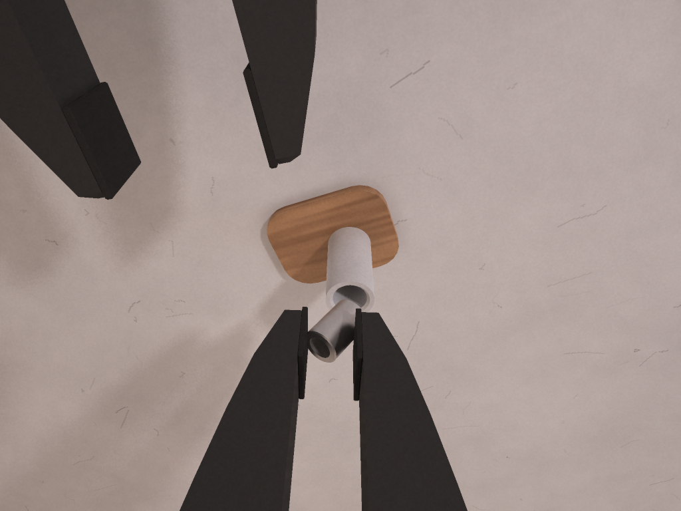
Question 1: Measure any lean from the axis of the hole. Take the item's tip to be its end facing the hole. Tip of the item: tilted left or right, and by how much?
Right by 34°

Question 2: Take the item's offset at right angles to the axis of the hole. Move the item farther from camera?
Yes

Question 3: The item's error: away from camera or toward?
Toward the camera.

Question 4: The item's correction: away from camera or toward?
Away from the camera.
